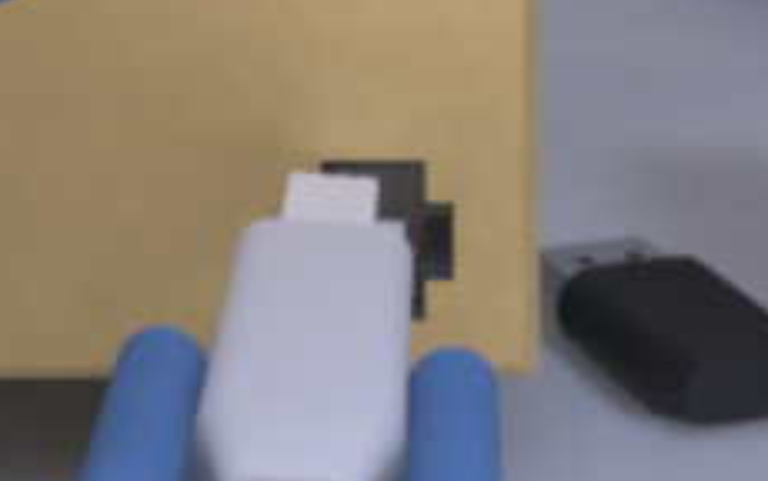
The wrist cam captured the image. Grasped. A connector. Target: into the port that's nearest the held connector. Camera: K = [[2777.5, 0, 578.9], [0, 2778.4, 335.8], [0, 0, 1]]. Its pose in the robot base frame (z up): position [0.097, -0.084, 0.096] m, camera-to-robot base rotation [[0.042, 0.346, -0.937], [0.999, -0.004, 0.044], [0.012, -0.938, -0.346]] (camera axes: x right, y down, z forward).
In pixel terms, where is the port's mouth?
(374, 241)
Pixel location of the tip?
(329, 246)
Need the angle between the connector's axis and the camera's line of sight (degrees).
19 degrees
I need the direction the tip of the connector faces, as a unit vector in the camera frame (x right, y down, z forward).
[-0.04, -0.35, 0.94]
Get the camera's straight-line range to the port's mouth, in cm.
21.5 cm
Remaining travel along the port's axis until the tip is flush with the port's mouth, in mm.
1.8 mm
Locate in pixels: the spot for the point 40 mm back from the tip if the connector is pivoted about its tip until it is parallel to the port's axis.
(303, 448)
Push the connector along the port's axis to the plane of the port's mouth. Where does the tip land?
(330, 239)
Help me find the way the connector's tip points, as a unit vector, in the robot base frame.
[-1.00, 0.00, 0.00]
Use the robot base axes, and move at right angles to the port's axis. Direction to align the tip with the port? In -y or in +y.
+y
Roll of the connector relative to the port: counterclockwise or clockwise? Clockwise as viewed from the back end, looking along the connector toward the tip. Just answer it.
Clockwise
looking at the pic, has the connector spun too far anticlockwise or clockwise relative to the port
clockwise
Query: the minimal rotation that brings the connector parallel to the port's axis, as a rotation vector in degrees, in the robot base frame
[0, 0, 0]
